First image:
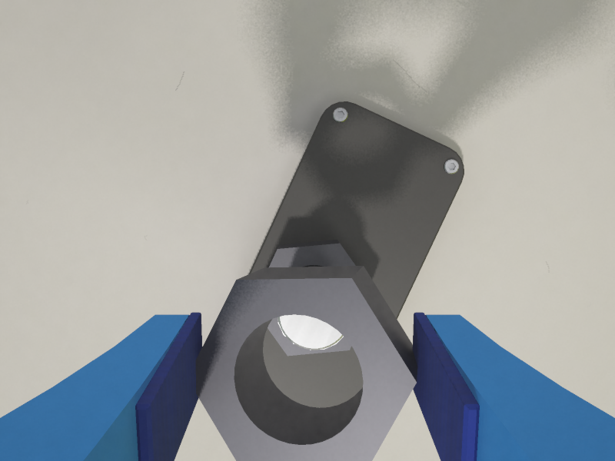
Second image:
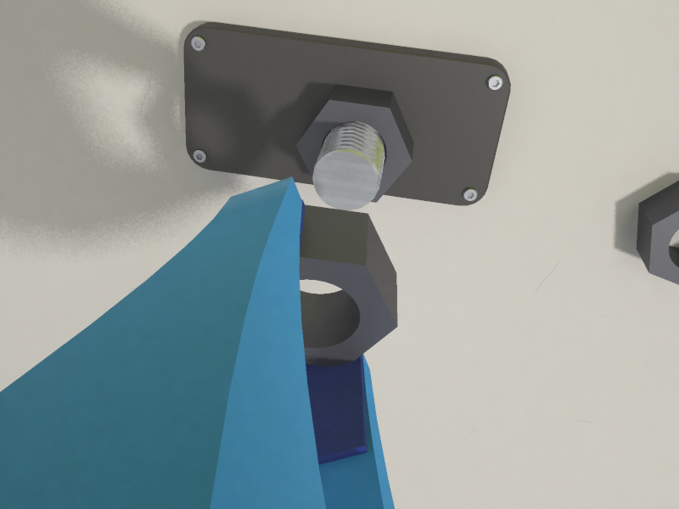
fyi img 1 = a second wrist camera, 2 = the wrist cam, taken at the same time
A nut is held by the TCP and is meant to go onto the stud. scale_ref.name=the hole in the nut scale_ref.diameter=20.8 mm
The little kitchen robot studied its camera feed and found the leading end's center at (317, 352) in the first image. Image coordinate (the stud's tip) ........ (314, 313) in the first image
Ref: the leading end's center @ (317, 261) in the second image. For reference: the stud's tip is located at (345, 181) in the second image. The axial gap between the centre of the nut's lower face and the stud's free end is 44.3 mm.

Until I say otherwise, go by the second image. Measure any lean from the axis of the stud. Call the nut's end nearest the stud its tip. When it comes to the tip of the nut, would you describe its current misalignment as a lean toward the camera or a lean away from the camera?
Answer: Toward
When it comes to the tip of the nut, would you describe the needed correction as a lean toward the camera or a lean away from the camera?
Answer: Away
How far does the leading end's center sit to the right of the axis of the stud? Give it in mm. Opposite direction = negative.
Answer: -1
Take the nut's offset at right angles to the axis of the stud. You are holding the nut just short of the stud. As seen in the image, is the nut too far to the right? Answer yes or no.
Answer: No
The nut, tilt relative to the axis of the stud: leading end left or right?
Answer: left
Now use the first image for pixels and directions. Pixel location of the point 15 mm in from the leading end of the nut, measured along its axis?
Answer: (299, 376)
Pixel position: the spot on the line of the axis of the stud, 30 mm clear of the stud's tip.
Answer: (316, 341)
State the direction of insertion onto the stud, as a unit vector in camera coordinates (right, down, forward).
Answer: [0.00, -0.05, 1.00]
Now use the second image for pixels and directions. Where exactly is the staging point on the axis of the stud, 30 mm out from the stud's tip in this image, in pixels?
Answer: (331, 230)
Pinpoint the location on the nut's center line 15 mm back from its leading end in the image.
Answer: (311, 308)
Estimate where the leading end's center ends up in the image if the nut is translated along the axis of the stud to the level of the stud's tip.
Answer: (341, 182)
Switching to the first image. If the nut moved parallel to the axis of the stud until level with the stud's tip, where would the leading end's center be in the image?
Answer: (314, 308)
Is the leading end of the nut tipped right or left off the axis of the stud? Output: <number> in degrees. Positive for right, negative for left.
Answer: 11
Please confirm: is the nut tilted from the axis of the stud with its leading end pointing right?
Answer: yes
